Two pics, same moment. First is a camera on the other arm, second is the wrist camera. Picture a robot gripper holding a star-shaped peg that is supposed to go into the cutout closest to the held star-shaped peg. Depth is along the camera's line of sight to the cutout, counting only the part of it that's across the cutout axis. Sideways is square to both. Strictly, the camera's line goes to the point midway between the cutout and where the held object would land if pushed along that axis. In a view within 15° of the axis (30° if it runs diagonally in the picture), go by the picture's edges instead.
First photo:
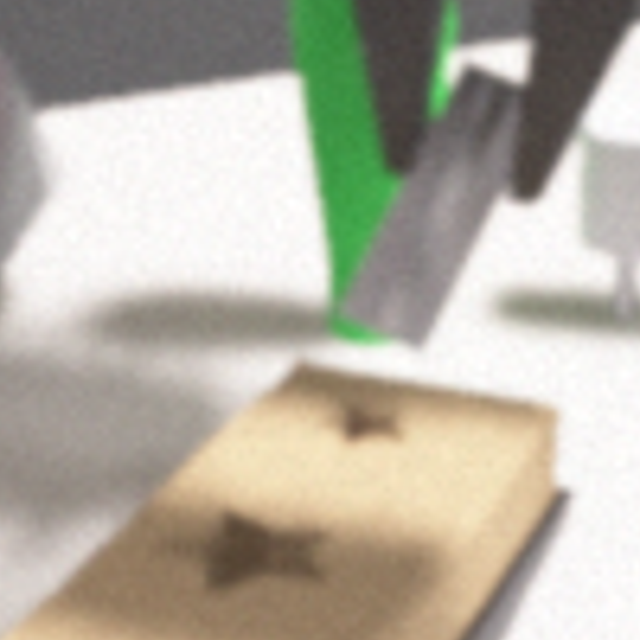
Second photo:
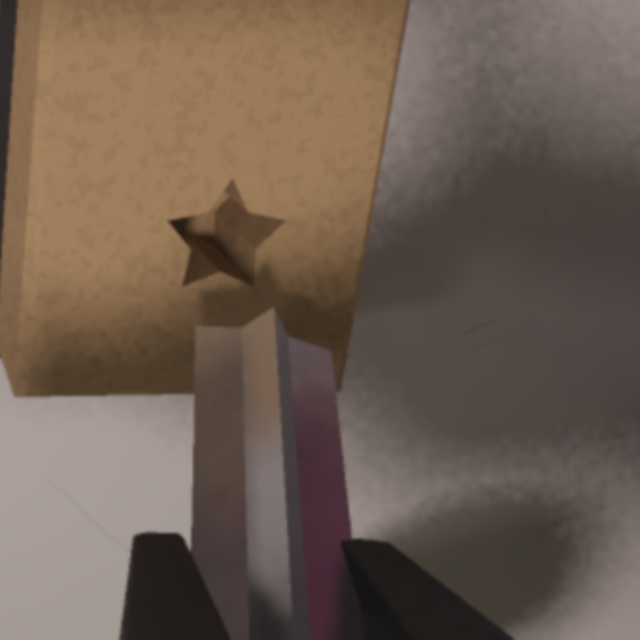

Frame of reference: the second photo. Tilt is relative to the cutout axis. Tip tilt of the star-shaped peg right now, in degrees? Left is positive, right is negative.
-29°

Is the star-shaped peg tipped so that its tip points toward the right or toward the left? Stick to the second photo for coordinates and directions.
Its tip points toward the right.

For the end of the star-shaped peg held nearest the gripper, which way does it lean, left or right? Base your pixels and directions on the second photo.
left

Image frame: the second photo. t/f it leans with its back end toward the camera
false

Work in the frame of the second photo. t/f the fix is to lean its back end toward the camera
true

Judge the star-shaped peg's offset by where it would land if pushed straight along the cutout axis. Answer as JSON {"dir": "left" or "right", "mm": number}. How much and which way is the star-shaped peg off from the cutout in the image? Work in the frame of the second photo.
{"dir": "left", "mm": 6.4}

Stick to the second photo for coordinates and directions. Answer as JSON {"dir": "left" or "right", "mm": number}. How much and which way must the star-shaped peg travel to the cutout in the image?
{"dir": "right", "mm": 6.4}

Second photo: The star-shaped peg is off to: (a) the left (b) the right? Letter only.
a

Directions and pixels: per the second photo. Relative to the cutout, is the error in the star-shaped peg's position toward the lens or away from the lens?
Away from the lens

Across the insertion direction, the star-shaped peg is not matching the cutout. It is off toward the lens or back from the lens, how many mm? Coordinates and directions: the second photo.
Back from the lens, 7.4 mm.

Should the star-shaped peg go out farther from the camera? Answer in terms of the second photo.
No
